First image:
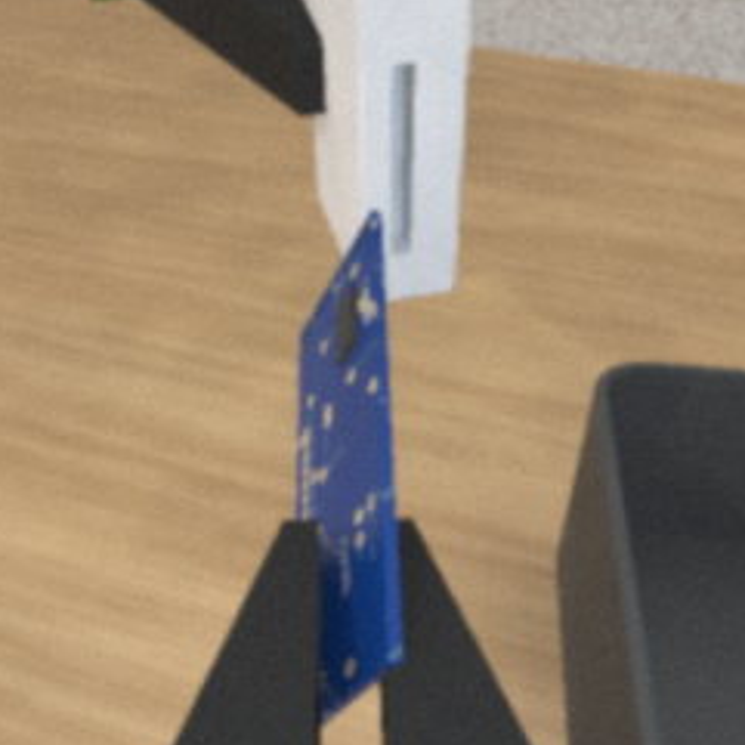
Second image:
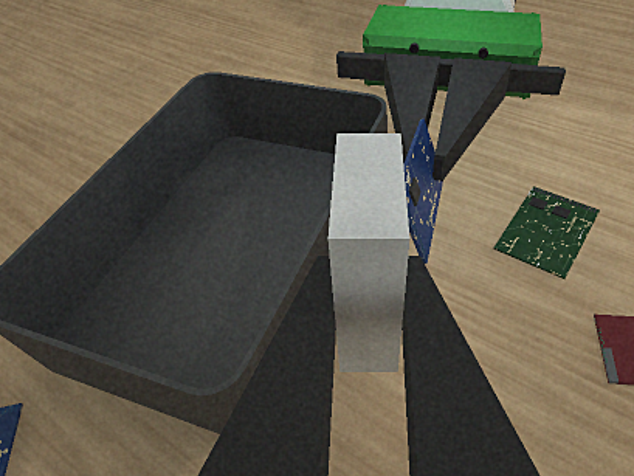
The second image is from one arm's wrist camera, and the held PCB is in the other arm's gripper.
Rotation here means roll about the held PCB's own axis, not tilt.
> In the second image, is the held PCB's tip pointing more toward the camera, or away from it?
toward

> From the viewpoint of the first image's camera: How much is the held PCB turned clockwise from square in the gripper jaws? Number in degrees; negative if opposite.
+24

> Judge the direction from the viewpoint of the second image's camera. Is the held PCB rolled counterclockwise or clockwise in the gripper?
counterclockwise
